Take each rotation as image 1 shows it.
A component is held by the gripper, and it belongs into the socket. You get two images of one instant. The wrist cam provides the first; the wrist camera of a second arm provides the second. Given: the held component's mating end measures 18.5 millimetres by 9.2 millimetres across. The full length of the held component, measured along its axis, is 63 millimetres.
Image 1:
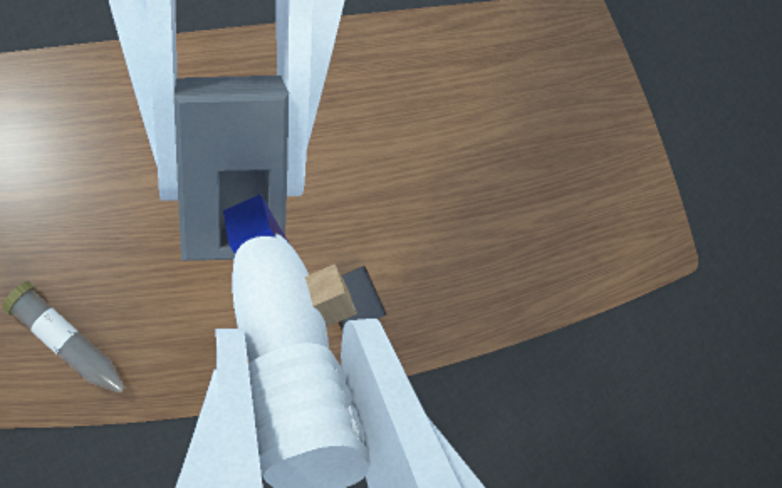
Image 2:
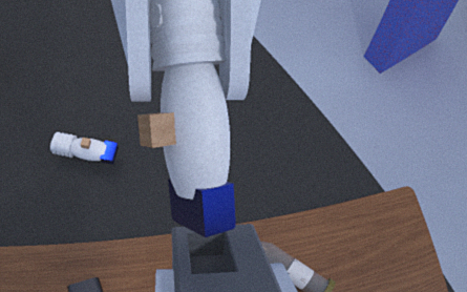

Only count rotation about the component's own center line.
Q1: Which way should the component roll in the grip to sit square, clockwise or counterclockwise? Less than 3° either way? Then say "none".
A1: clockwise
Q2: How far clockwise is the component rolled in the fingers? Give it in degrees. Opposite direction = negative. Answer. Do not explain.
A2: -25
